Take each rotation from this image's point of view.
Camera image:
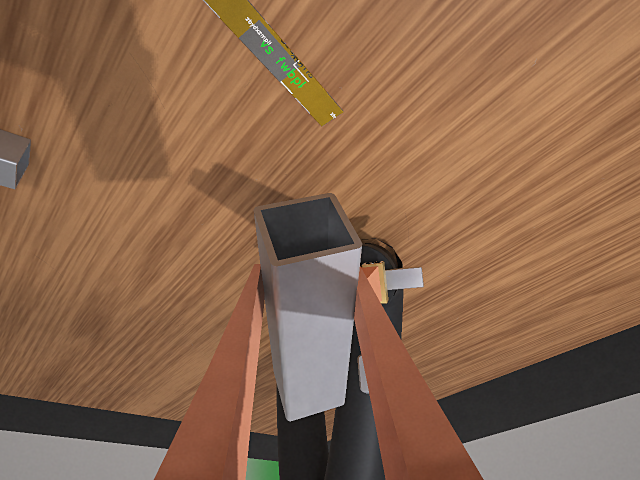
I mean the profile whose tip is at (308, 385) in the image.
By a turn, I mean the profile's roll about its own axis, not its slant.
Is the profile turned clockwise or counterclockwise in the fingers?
counterclockwise
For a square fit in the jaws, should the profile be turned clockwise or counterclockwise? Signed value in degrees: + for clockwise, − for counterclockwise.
15
